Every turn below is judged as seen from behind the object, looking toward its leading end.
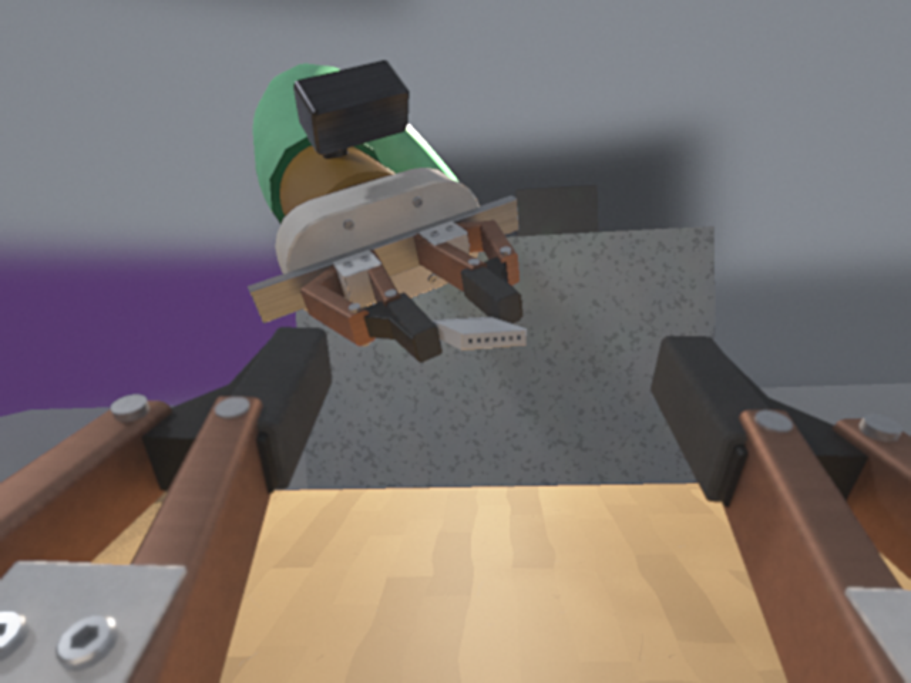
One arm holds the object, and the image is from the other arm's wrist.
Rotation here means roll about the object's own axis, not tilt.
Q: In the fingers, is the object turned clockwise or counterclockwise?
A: counterclockwise
